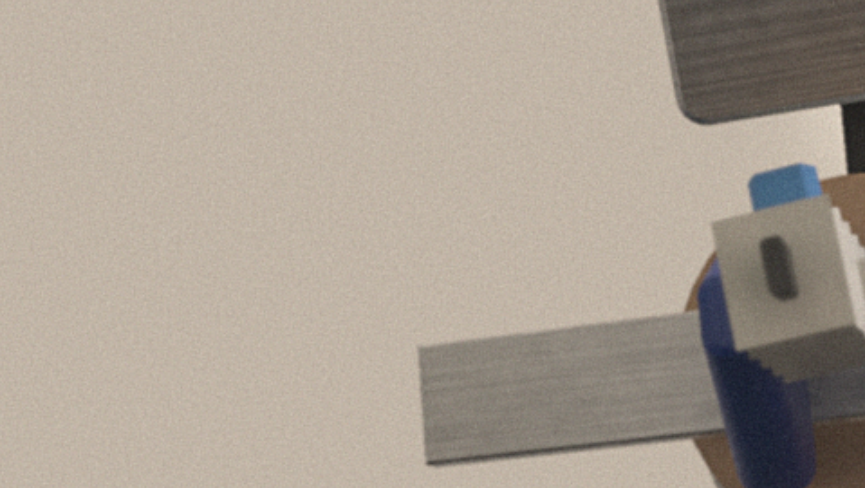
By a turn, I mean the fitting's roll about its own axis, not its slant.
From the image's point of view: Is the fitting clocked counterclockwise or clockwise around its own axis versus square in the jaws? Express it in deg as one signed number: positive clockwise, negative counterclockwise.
-6

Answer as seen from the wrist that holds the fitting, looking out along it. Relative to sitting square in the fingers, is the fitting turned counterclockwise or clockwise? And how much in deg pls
Clockwise, 6 degrees
